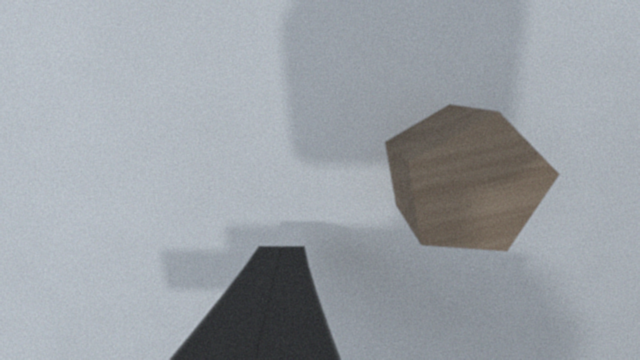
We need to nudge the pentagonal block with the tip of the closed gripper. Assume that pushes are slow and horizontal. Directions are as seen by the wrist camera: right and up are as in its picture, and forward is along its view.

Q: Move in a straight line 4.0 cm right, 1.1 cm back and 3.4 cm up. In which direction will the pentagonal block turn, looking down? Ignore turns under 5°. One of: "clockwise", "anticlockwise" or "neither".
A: clockwise

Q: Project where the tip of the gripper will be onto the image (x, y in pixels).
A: (436, 139)

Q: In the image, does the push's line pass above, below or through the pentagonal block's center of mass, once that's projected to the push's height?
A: Above it
